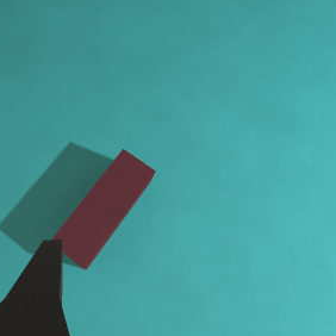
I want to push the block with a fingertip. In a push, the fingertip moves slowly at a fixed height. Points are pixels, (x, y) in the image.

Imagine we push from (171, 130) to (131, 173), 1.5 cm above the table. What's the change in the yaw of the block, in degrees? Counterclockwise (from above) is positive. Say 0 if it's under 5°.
0
